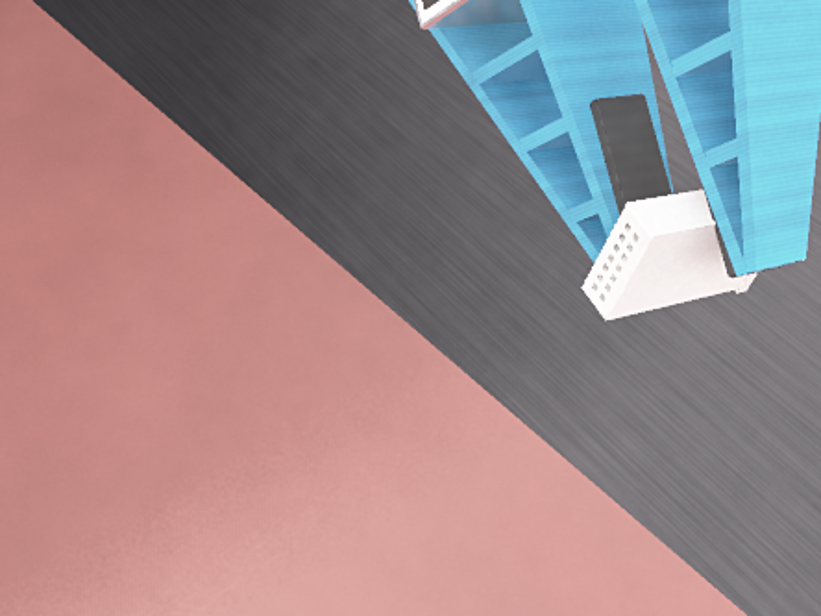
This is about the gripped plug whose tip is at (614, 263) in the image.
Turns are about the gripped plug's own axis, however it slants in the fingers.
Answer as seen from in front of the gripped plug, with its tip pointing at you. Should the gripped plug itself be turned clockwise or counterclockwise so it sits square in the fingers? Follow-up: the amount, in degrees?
clockwise, 32°
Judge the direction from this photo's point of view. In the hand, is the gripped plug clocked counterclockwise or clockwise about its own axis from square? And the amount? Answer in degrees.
counterclockwise, 32°
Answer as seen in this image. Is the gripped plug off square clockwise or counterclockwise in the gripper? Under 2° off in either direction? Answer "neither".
counterclockwise
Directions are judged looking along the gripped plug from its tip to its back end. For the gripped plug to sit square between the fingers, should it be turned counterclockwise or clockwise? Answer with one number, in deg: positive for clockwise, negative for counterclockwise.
32
